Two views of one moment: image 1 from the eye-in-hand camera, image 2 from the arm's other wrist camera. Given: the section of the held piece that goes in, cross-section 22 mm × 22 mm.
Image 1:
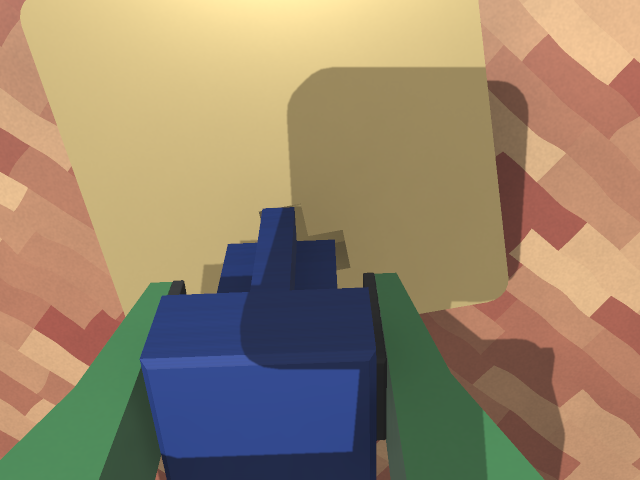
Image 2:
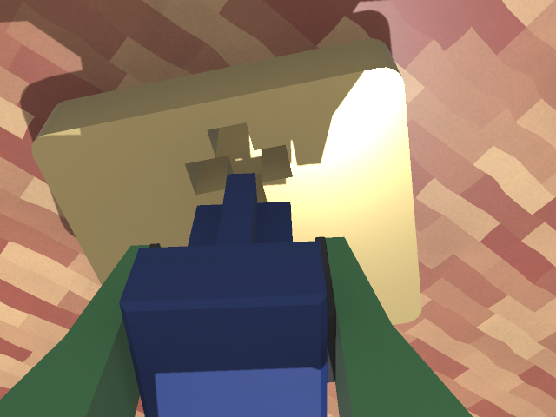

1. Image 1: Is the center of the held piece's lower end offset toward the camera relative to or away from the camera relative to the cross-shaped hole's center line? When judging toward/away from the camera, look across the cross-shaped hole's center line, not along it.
toward

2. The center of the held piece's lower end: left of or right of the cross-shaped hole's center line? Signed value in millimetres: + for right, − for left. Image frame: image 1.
-2

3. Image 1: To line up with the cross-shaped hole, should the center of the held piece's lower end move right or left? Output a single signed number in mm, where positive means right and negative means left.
2

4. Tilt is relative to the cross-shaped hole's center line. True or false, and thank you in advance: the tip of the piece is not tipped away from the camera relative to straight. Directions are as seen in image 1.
True

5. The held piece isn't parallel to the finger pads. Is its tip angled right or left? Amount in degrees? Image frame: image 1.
0.0°

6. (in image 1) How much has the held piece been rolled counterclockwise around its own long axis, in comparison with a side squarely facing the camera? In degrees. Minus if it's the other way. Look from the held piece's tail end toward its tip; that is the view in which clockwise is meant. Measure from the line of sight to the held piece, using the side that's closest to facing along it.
8.1

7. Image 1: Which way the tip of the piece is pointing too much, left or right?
It points too much to the left.

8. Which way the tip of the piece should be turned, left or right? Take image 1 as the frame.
It should be turned to the right.

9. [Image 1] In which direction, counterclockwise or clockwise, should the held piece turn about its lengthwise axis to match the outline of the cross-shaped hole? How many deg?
counterclockwise, 9.1°

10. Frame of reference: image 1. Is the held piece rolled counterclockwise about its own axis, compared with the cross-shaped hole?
no

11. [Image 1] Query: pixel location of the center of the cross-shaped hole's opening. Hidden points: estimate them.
(292, 258)

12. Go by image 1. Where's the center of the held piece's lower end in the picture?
(282, 252)

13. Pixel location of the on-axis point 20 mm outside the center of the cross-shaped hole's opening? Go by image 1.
(286, 300)

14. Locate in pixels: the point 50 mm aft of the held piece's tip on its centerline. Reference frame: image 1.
(268, 429)

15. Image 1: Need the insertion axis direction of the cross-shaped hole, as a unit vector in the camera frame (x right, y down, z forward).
[0.01, -0.38, 0.92]

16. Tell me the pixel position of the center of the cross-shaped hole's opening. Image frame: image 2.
(239, 170)

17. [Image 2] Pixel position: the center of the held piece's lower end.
(244, 212)

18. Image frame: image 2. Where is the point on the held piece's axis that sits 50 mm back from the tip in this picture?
(232, 365)

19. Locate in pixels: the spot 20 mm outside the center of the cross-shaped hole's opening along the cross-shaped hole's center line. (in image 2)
(237, 220)

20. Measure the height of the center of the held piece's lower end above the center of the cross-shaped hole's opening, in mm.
10 mm

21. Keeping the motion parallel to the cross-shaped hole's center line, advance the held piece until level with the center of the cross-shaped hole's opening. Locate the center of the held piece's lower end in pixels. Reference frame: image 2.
(245, 189)

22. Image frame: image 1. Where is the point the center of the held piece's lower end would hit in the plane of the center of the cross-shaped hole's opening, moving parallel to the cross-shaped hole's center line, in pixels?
(285, 235)
